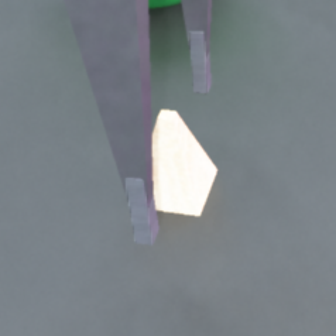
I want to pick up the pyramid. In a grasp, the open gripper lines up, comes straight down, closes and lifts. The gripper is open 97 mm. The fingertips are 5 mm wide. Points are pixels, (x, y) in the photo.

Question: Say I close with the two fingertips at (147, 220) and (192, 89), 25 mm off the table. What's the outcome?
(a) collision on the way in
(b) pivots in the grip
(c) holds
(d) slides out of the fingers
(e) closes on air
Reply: c
